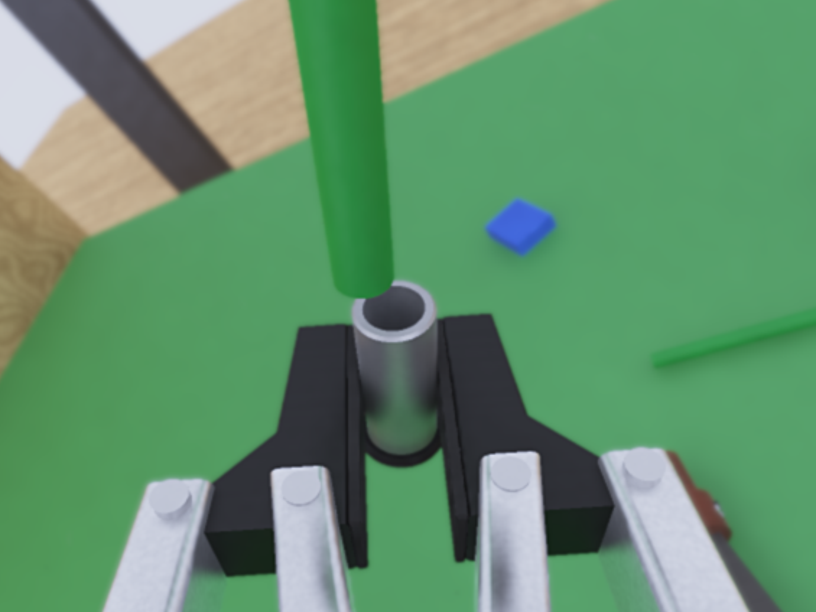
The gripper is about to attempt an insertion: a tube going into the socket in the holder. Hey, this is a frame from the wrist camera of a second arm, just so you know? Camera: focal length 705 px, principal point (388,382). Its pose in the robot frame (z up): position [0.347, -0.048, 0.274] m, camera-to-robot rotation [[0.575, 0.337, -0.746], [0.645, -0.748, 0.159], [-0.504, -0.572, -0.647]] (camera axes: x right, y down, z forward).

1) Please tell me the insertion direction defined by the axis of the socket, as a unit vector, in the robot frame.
[-0.35, -0.30, -0.89]
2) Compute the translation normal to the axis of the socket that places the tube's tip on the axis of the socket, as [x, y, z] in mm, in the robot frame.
[0.9, 3.1, -1.4]
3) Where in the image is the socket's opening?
(393,307)
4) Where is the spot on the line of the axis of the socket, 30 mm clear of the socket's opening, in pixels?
(378,81)
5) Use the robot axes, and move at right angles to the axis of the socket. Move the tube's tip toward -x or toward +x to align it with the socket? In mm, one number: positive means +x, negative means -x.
1
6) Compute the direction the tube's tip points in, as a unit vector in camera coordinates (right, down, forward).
[0.05, 0.62, 0.78]
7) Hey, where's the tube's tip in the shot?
(363,276)
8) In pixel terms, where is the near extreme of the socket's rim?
(396,331)
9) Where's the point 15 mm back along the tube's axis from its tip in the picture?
(351,167)
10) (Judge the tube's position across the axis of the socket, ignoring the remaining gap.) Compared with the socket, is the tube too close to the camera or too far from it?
Too close
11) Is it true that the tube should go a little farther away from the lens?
Yes
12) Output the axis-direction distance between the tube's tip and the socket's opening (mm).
7
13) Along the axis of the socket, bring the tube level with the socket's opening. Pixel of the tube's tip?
(368,317)
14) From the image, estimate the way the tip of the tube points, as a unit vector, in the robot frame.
[-0.35, -0.30, -0.89]
